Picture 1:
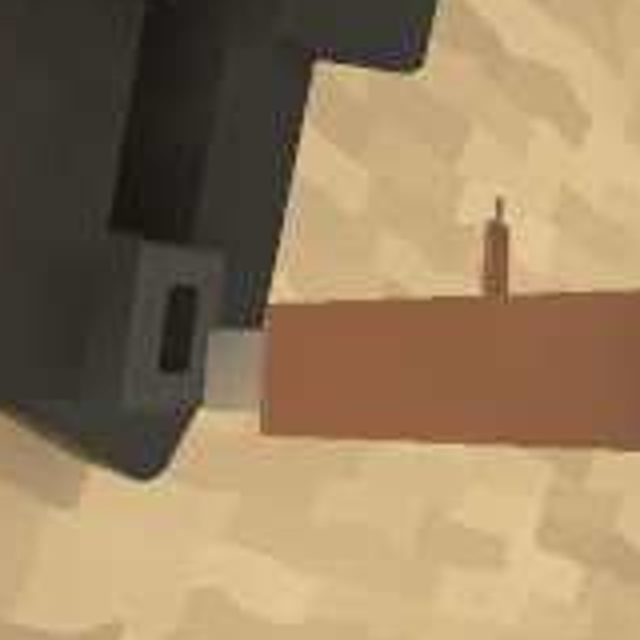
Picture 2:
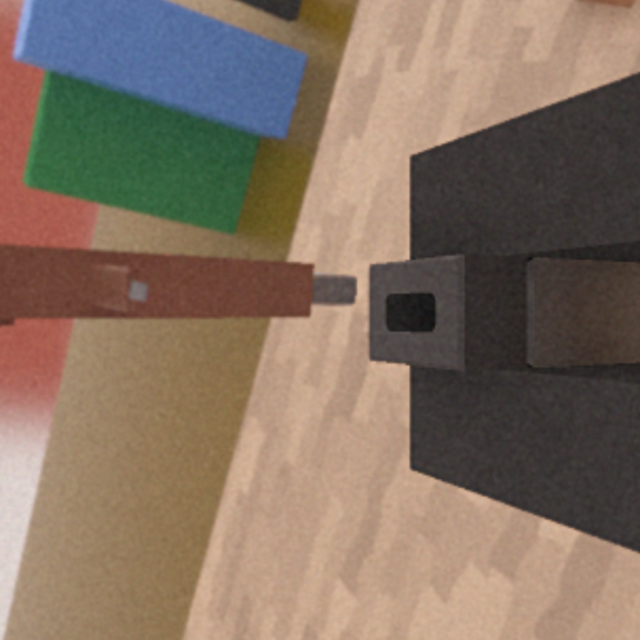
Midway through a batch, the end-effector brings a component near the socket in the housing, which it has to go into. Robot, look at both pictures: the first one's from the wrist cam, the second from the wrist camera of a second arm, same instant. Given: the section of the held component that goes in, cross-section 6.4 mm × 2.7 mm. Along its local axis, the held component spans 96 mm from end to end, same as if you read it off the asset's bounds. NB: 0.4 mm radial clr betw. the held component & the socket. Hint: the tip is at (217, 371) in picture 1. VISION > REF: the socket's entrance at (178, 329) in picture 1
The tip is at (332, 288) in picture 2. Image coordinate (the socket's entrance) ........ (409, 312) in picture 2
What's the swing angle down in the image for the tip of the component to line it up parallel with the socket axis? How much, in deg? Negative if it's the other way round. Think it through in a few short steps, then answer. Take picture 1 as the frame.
Tip at (217, 371)
30 mm back along its center line: (561, 372)
If it were straight, that would be at (555, 457)
The difference has a component of 83.8 px up in the image
At about 15.54 px/mm, that's 83.8 / 15.54 = 5.4 mm
Its back end leans asin(5.4 / 30) = 10° that way, so its tip points down in the image
So: -10
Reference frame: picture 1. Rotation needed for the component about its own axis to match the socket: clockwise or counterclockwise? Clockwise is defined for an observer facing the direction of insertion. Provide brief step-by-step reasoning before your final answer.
Across its tip, its midline runs from (214, 412) to (220, 330)
Matched to the socket, that would run from (217, 412) to (217, 330)
So it's rolled about 6° clockwise
So: counterclockwise
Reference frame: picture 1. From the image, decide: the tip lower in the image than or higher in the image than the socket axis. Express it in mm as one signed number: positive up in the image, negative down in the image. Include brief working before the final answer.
Tip at (217, 371), socket at (178, 329)
Gap along the axis ≈ 6.8 mm
Pushed straight in, it lands at (156, 356)
Its miss has a component of 31.1 px down in the image
Scale that way ≈ 12.32 px/mm
Offset = 31.1 / 12.32 = 2.5 mm
So: -2.5
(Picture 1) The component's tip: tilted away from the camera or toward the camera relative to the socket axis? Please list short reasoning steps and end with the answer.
If it were straight, the component would be seen about 48° from end-on
It's seen about 47° from end-on
Its back end leans 48 - 47 = 1° toward the camera, so its tip points away from the camera
So: away
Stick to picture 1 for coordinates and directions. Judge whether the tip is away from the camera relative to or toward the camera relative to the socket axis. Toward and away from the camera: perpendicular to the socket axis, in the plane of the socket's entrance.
toward
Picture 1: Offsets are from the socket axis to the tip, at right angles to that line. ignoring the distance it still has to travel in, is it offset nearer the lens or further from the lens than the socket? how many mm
nearer the lens, 1.8 mm
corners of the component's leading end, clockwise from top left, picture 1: (208, 328), (231, 332), (226, 413), (202, 411)
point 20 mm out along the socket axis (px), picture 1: (373, 375)
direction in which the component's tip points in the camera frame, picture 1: [-0.81, -0.02, 0.59]
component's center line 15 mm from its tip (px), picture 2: (188, 283)
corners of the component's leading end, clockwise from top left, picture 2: (310, 271), (359, 275), (356, 306), (308, 300)
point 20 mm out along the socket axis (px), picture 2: (204, 312)
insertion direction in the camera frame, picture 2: [0.90, 0.00, 0.45]
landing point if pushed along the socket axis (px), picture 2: (394, 289)
